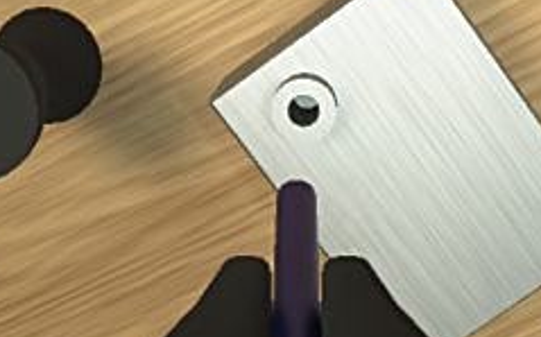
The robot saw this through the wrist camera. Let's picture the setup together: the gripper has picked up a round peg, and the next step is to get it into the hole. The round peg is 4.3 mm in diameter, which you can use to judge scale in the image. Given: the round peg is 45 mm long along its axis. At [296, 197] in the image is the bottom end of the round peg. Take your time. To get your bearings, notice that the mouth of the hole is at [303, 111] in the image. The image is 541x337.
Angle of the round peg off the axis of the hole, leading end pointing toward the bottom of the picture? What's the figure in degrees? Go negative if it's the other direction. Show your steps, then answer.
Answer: Leading end at [296, 197]
20 mm back along its center line: [296, 286]
If it were straight, that would be at [285, 255]
The difference has a component of 30.8 px toward the bottom of the picture
At about 10.42 px/mm, that's 30.8 / 10.42 = 3.0 mm
Its tail end leans asin(3.0 / 20) = 9° that way, so its leading end points toward the top of the picture
So: -9
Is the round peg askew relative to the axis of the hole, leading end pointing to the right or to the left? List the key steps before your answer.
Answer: Leading end at [296, 197]
20 mm back along its center line: [296, 286]
If it were straight, that would be at [285, 255]
The difference has a component of 11.0 px to the right
At about 11.06 px/mm, that's 11.0 / 11.06 = 1.0 mm
Its tail end leans asin(1.0 / 20) = 3° that way, so its leading end points to the left
So: left
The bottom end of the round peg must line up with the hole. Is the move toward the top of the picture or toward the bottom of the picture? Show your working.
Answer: Leading end at [296, 197], hole at [303, 111]
Gap along the axis ≈ 77.8 mm
Pushed straight in, it lands at [319, 79]
Its miss has a component of 31.3 px toward the top of the picture
Scale that way ≈ 5.68 px/mm
Offset = 31.3 / 5.68 = 5.5 mm
So: down
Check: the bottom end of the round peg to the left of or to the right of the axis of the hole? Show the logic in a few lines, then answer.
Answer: Leading end at [296, 197], hole at [303, 111]
Gap along the axis ≈ 77.8 mm
Pushed straight in, it lands at [319, 79]
Its miss has a component of 15.5 px to the right
Scale that way ≈ 5.77 px/mm
Offset = 15.5 / 5.77 = 2.7 mm
So: right
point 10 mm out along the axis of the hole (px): [300, 122]
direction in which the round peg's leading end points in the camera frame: [0.00, -0.30, 0.95]
